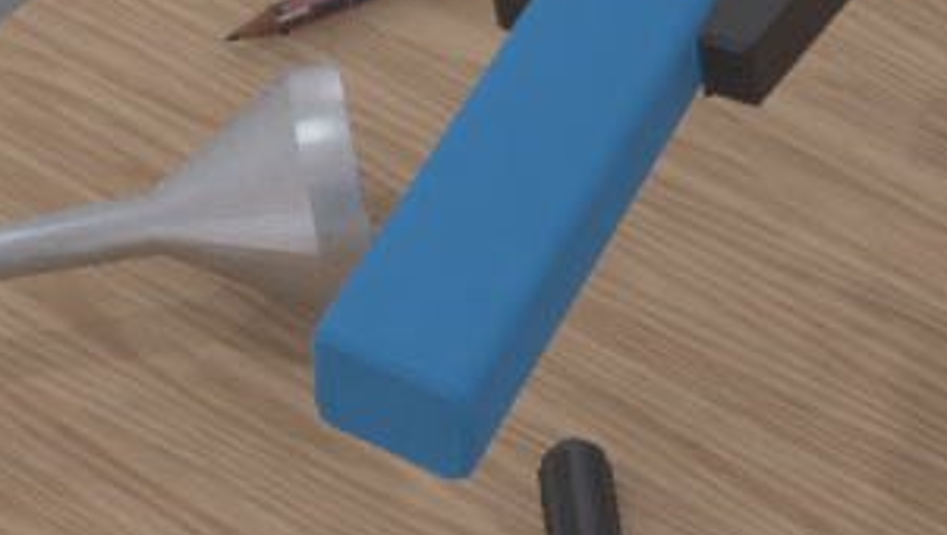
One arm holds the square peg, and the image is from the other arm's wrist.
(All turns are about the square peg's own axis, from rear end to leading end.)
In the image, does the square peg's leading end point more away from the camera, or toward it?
toward

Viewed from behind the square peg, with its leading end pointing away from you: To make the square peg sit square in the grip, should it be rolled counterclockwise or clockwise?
clockwise

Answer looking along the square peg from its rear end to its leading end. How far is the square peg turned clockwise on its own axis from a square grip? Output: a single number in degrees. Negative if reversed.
-9

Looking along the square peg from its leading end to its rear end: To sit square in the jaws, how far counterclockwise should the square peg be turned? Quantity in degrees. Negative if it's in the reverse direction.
+9

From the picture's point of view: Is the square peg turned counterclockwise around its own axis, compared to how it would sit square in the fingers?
no
